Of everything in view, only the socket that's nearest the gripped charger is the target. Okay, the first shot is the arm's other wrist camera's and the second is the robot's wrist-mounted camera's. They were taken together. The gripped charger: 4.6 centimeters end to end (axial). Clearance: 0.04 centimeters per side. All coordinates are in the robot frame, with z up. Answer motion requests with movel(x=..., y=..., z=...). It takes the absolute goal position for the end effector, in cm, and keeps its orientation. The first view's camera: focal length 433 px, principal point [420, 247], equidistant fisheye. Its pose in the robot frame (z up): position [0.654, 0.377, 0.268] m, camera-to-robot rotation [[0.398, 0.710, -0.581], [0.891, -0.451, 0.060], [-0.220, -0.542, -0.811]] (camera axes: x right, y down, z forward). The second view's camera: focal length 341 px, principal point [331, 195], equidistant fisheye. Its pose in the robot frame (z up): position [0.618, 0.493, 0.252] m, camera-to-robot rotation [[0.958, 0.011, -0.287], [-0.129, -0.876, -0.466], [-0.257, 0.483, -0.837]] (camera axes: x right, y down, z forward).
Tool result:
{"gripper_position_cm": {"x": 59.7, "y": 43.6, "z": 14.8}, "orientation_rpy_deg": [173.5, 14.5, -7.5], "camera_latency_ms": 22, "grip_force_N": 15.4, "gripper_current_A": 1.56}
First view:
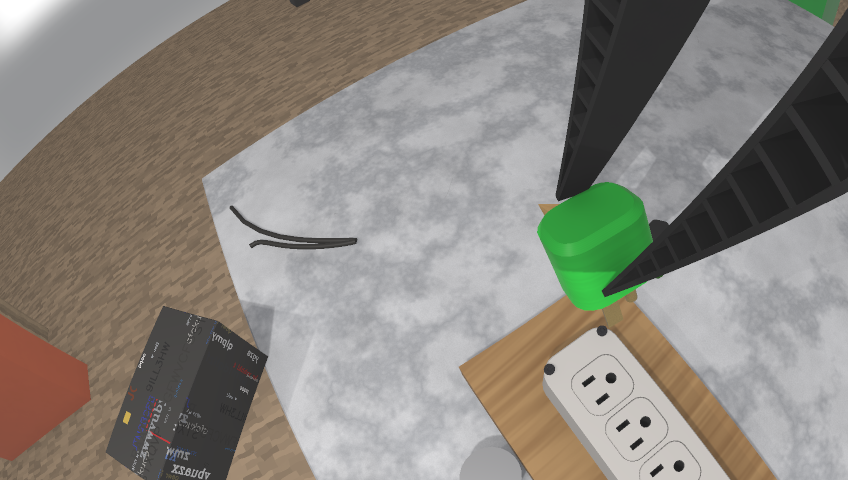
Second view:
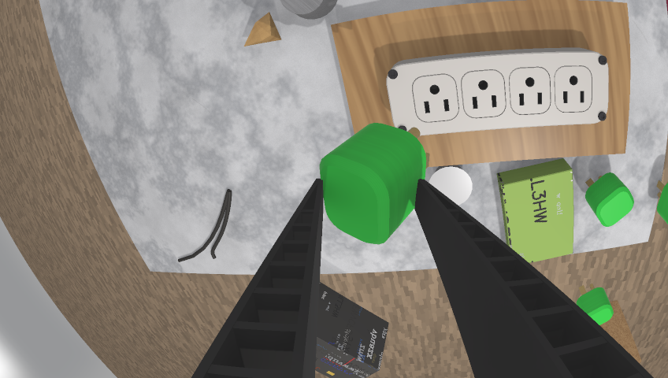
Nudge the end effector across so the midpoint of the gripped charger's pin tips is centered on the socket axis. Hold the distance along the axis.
movel(x=60.8, y=43.7, z=14.8)
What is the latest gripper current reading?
1.56 A
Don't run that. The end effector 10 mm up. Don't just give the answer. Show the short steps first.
Now at {"x": 59.7, "y": 43.6, "z": 14.8}
Move by {"x": 0.0, "y": 0.0, "z": 1.0}
x: 59.7 + 0.0 = 59.7
y: 43.6 + 0.0 = 43.6
z: 14.8 + 1.0 = 15.8
Answer: movel(x=59.7, y=43.6, z=15.8)
